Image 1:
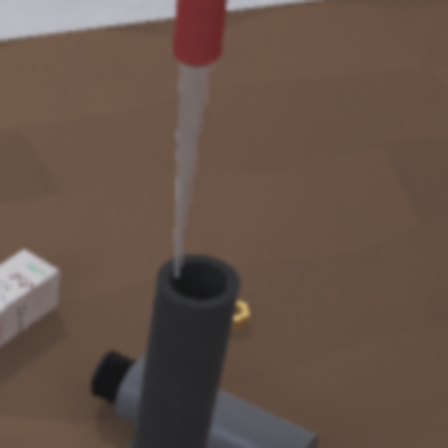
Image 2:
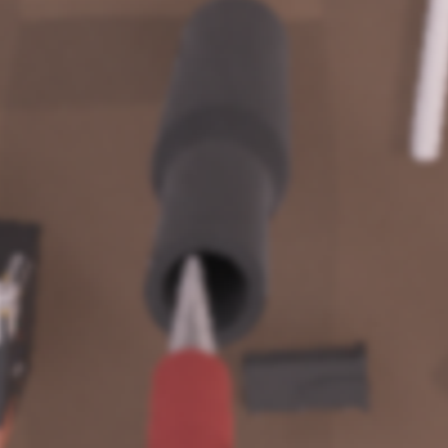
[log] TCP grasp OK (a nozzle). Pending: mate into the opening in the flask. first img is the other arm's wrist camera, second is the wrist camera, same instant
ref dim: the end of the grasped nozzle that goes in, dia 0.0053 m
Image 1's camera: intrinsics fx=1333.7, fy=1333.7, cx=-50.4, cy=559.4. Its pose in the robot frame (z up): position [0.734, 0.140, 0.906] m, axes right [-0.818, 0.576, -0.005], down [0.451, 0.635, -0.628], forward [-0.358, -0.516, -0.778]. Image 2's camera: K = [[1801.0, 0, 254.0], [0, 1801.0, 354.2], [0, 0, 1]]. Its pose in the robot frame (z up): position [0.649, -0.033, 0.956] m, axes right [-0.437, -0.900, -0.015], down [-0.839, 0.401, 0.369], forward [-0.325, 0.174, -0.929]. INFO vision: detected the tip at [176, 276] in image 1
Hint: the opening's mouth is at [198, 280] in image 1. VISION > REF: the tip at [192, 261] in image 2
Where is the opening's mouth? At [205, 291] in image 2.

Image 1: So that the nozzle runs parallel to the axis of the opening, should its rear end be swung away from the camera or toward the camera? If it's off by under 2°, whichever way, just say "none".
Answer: none
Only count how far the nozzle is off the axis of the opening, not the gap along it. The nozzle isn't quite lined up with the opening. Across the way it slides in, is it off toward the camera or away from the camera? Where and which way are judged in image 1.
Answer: toward
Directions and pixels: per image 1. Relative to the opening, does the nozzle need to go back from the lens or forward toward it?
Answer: Back from the lens, 3.1 mm.
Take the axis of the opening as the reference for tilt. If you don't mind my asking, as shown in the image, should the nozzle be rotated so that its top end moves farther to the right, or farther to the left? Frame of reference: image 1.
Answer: Its top end should move 3.2° farther to the right.
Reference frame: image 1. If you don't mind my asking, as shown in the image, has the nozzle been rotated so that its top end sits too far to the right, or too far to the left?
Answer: Its top end sits 3.2° too far to the left.
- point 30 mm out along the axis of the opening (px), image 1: [223, 137]
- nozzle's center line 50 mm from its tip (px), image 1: [201, 8]
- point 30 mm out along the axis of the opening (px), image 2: [194, 385]
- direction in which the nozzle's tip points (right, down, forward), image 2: [-0.03, -0.33, 0.94]
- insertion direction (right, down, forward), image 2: [0.02, -0.37, 0.93]
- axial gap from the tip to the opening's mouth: 2.8 mm
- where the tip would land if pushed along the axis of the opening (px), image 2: [193, 254]
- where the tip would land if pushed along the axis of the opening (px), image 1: [174, 288]
